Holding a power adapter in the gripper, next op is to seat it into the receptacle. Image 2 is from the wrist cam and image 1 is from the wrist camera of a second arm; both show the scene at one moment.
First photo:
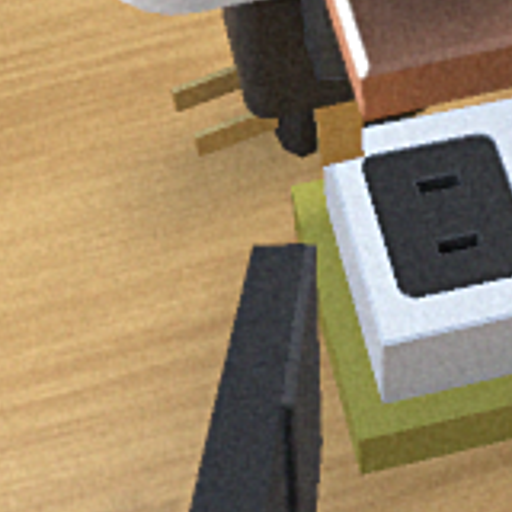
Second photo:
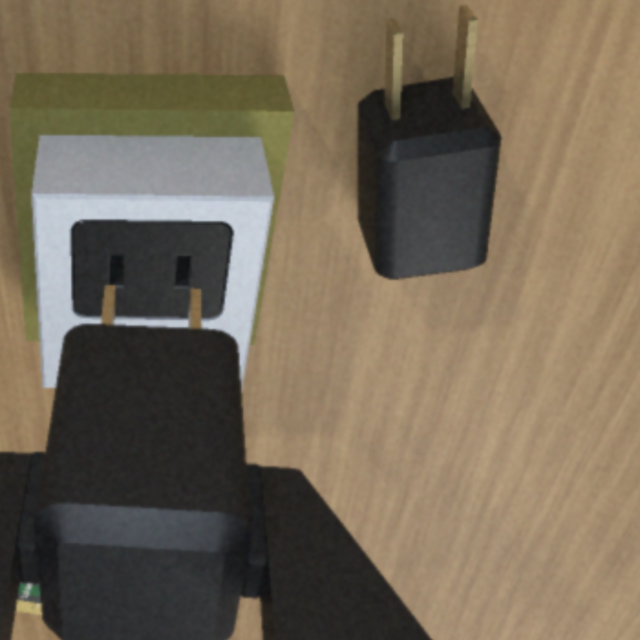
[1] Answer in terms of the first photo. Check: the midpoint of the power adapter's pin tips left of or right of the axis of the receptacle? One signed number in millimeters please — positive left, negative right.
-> 18.5
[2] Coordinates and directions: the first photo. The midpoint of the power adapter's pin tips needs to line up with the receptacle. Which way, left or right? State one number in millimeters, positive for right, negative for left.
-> 18.5
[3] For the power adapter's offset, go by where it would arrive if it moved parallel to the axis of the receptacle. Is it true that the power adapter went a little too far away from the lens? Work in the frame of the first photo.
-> No
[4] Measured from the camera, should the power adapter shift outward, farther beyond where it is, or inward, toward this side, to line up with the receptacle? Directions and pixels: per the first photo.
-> Outward
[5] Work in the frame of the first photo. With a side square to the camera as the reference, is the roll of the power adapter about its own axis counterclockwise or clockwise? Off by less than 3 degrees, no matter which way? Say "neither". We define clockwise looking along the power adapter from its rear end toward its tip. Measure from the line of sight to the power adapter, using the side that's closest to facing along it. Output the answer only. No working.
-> counterclockwise
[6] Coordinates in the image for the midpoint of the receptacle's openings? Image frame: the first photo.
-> (448, 212)
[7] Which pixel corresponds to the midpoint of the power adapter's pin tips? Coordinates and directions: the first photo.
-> (331, 125)
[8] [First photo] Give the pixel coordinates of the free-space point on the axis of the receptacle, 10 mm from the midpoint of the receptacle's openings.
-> (450, 177)
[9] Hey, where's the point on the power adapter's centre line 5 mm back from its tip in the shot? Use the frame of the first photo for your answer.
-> (330, 105)
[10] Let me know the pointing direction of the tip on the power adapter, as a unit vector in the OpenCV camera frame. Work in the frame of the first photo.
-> [-0.01, 0.54, 0.84]
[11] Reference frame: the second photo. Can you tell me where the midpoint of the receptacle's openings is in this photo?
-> (149, 272)
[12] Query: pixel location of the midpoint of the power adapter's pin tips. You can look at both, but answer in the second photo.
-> (152, 301)
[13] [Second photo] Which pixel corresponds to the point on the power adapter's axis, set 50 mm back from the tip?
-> (139, 588)
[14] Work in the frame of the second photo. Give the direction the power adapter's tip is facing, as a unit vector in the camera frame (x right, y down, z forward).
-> [0.09, -0.66, 0.75]
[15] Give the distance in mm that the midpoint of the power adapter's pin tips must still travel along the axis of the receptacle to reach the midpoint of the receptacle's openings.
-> 31.5 mm
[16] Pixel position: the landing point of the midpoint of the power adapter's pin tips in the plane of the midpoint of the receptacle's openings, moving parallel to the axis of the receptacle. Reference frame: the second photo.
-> (148, 186)
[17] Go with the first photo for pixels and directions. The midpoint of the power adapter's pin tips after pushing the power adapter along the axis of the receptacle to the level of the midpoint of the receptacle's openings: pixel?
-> (338, 241)
